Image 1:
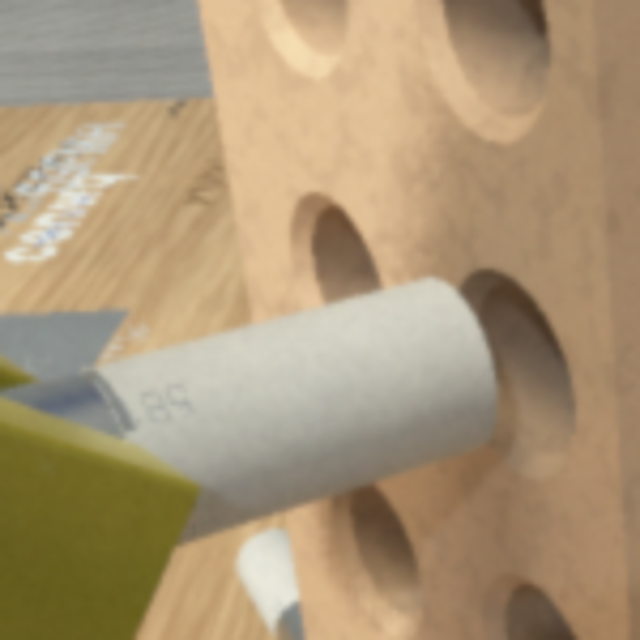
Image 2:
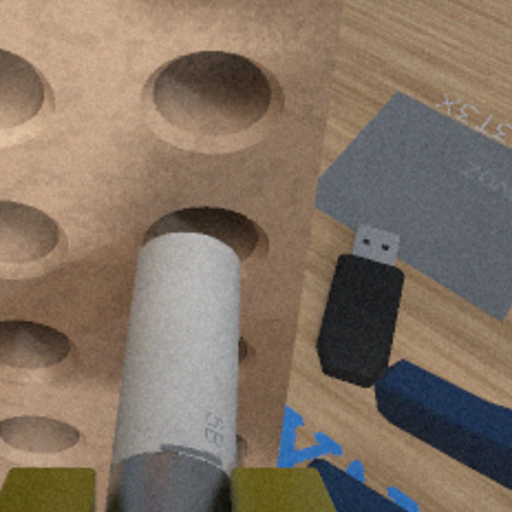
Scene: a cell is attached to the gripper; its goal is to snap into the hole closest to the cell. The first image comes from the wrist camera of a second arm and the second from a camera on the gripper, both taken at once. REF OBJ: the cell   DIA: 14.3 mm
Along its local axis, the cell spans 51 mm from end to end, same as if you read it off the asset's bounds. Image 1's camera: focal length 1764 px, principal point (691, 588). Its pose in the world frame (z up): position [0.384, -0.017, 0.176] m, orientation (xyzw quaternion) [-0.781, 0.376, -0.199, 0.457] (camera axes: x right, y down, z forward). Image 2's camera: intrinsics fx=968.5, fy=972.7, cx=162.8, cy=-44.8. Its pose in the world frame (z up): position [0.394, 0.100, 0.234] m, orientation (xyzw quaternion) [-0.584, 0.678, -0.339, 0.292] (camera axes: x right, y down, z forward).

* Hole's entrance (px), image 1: (511, 375)
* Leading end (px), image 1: (455, 363)
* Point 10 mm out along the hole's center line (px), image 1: (407, 410)
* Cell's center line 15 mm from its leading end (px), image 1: (287, 413)
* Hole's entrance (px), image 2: (205, 247)
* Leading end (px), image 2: (188, 263)
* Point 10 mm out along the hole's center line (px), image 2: (205, 311)
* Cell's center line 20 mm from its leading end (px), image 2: (177, 403)
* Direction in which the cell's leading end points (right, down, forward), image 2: [0.09, -0.60, 0.80]
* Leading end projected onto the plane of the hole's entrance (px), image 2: (189, 240)
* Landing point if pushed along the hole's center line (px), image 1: (493, 350)
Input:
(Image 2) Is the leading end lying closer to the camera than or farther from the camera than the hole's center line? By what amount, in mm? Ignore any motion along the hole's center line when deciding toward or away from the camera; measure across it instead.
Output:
1.5 mm closer
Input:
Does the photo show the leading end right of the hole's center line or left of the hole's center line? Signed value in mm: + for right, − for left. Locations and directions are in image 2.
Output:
-2.3
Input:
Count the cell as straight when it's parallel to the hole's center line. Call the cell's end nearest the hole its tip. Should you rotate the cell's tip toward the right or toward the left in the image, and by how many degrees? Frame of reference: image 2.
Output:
Toward the left, 3°
